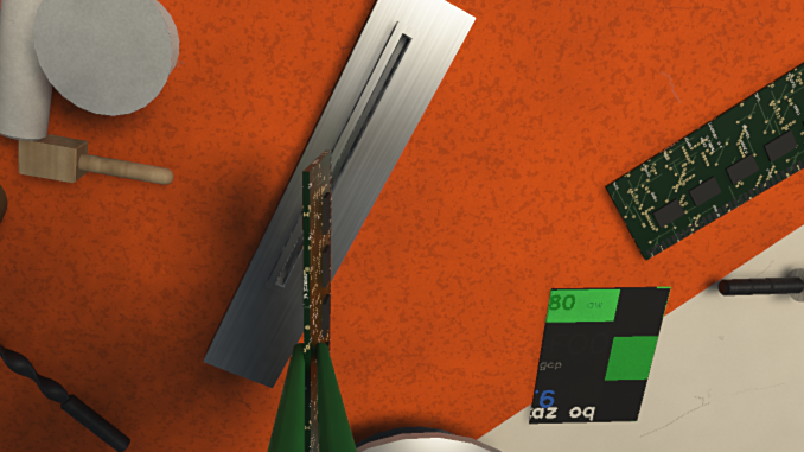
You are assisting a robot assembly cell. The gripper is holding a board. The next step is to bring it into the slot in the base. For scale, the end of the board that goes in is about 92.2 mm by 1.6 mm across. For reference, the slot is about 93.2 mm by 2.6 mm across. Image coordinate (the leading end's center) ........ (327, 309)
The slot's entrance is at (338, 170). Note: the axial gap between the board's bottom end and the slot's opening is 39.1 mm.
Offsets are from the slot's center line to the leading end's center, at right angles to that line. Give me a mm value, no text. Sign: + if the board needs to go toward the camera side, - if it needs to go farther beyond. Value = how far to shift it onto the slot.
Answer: 30.0
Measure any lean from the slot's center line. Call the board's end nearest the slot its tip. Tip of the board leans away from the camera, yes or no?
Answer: Yes
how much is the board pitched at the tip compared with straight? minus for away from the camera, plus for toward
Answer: -7°
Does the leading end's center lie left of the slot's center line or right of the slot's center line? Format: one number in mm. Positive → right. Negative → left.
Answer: -8.3
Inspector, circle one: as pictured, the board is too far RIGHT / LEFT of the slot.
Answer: Left
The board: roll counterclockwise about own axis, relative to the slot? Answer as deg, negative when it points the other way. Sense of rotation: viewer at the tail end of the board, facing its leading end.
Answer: +26
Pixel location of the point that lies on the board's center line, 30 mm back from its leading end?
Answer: (311, 357)
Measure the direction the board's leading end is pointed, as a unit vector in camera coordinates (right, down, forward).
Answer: [0.14, -0.29, 0.95]
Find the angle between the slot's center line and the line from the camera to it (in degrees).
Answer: 15°
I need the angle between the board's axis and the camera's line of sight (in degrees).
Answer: 24°
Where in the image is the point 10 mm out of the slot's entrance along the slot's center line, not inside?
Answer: (339, 179)
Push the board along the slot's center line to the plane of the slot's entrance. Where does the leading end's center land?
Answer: (324, 255)
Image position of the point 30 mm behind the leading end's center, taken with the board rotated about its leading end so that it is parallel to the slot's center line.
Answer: (332, 368)
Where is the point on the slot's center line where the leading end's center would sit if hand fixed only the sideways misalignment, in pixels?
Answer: (345, 208)
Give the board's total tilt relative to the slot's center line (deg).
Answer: 11°
